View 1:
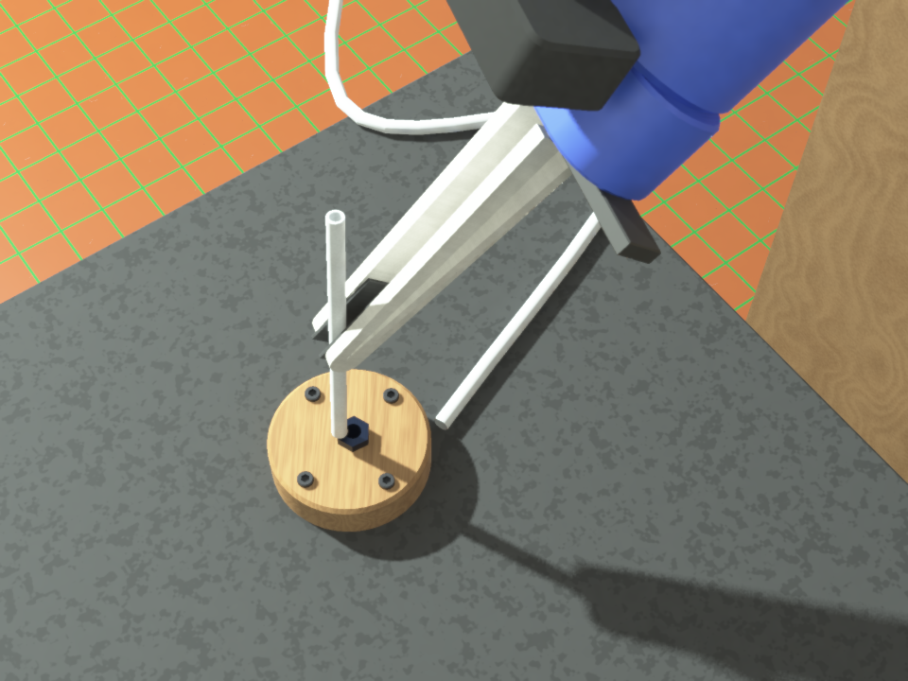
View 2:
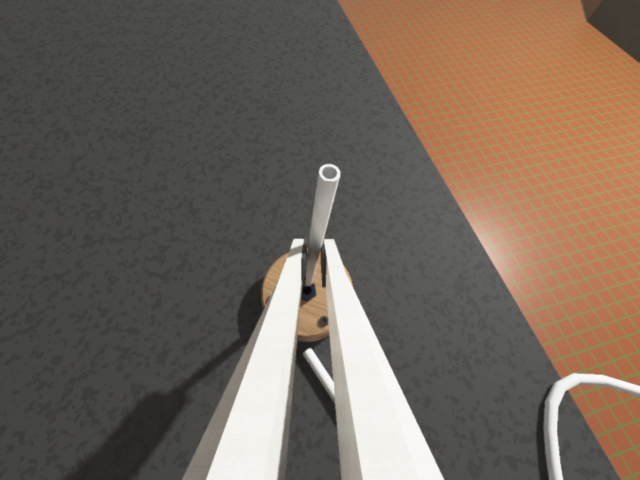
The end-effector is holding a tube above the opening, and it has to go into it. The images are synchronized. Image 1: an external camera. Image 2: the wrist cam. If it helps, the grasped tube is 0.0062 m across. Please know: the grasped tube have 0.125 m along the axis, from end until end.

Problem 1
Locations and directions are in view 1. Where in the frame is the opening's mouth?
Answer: [353, 431]

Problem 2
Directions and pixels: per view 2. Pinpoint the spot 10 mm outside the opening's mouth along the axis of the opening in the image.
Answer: [306, 285]

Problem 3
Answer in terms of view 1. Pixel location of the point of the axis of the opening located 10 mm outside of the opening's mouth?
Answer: [351, 419]

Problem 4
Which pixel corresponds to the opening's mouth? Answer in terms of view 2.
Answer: [306, 290]

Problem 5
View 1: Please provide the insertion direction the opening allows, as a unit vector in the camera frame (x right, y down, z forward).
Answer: [-0.01, 0.53, 0.85]

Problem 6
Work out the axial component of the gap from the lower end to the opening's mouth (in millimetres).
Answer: 2.2 mm

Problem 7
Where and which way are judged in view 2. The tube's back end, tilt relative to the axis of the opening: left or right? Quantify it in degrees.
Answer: Right, 4°

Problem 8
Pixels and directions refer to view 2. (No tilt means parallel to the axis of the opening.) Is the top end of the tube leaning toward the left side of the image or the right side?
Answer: Right side

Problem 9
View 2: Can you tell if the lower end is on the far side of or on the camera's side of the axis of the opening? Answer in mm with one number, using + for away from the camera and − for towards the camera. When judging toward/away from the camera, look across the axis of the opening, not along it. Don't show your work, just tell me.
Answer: +5.3

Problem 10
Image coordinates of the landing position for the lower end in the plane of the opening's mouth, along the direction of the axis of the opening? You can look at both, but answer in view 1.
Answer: [339, 434]

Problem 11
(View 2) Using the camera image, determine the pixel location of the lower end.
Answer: [307, 281]

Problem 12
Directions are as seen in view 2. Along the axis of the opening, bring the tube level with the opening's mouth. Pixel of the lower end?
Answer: [307, 282]

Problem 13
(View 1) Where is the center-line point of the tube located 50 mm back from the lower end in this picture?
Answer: [338, 356]

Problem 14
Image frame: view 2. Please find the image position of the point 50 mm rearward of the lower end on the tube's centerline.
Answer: [312, 258]

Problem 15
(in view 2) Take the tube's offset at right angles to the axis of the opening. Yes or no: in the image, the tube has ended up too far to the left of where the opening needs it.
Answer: No

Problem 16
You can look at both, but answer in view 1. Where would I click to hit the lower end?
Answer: [339, 431]

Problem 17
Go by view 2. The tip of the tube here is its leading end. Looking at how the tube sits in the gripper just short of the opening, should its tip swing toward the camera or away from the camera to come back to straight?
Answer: Its tip should swing 5° toward the camera.

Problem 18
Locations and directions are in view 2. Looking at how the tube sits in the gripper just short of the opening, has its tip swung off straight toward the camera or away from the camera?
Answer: Its tip has swung 5° away from the camera.
